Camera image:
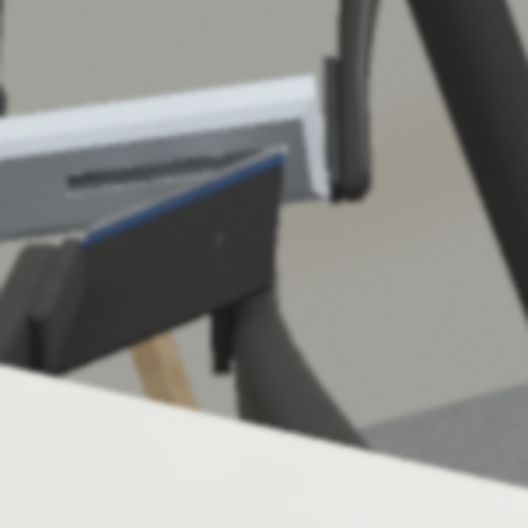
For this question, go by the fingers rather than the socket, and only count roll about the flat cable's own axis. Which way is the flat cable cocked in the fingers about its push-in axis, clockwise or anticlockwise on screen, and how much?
anticlockwise, 23°
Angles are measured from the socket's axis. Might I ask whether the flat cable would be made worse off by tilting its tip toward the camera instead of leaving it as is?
No
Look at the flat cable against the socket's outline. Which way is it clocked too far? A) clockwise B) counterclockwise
B
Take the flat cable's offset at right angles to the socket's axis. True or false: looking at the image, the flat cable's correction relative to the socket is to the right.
False
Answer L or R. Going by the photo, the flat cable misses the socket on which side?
R
